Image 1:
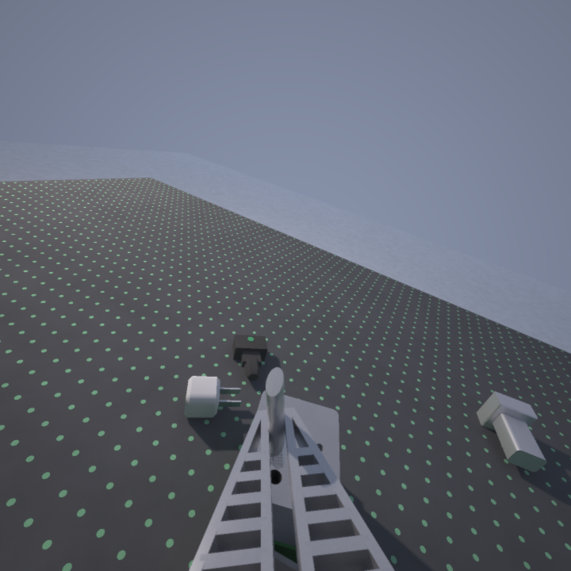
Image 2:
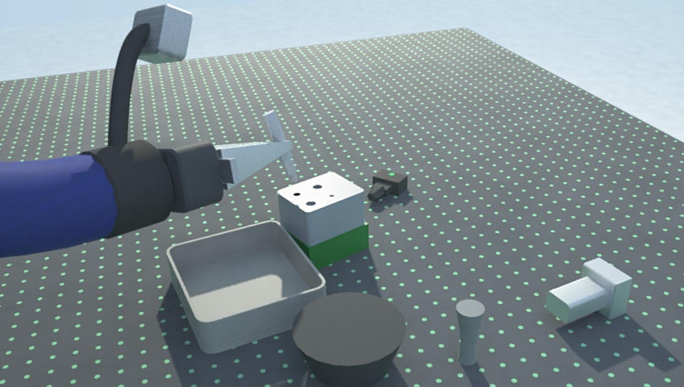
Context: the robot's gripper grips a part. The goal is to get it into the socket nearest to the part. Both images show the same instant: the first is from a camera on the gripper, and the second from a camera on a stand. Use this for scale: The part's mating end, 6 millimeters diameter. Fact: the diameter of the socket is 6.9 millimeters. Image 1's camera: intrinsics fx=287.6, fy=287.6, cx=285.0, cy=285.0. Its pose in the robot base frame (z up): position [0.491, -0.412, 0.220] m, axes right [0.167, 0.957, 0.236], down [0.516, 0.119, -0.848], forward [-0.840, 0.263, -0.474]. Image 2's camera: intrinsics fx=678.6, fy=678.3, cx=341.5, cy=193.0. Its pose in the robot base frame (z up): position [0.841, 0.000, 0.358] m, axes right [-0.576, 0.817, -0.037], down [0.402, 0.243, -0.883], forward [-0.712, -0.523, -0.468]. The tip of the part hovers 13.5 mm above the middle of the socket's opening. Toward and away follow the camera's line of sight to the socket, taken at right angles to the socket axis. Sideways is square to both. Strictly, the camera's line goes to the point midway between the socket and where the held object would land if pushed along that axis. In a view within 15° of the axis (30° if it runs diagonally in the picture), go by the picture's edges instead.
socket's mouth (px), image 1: [275, 476]
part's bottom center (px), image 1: [278, 462]
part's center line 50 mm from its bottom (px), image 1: [276, 409]
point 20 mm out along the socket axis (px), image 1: [283, 455]
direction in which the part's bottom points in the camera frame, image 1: [0.00, 0.79, 0.61]
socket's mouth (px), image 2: [296, 194]
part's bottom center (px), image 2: [294, 181]
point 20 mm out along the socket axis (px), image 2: [295, 175]
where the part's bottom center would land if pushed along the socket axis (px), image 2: [295, 194]
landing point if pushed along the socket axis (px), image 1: [272, 476]

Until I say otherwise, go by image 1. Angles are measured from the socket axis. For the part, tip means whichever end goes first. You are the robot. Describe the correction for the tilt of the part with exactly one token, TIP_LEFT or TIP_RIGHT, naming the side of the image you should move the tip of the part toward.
TIP_LEFT

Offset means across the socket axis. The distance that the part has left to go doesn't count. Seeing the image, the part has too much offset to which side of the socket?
The left

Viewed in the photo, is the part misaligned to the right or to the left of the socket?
Left

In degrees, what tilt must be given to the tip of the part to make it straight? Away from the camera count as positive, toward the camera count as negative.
-13.1°

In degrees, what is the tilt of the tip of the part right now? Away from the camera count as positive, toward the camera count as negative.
+13.1°
